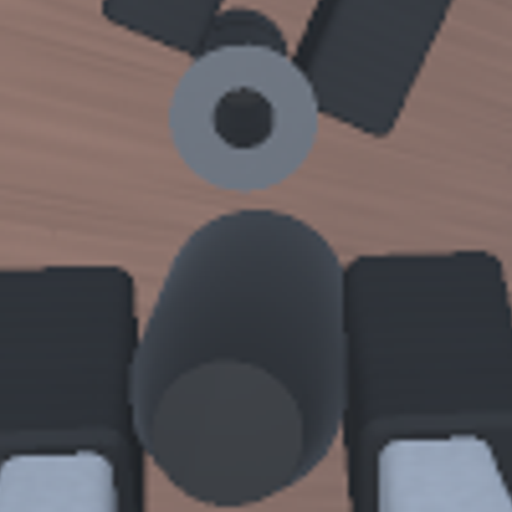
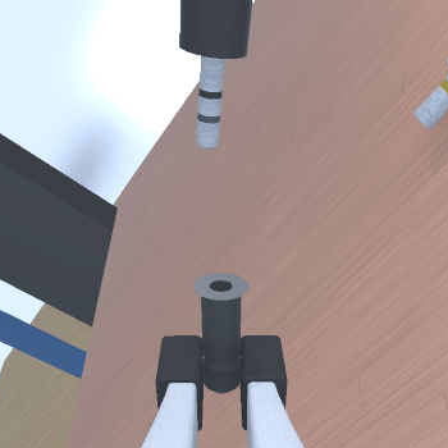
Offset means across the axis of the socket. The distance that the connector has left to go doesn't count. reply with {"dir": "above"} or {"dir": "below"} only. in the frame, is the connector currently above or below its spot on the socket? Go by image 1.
{"dir": "below"}
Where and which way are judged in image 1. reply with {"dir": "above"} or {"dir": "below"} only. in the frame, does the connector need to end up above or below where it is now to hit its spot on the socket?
{"dir": "above"}
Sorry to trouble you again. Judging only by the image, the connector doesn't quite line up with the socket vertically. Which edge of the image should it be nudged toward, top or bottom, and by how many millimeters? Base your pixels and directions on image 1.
Top, 2.8 mm
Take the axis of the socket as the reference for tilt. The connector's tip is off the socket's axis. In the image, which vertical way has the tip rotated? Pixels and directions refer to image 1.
Down
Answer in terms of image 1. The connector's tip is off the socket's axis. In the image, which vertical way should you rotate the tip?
Up
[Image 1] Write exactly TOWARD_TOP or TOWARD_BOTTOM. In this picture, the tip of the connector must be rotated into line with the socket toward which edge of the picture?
TOWARD_TOP
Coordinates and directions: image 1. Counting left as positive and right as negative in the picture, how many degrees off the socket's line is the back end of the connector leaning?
3.6°
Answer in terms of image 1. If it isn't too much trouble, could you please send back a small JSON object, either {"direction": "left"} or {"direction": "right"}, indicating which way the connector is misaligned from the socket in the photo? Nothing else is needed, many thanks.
{"direction": "right"}
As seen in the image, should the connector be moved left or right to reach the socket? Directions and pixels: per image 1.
Left
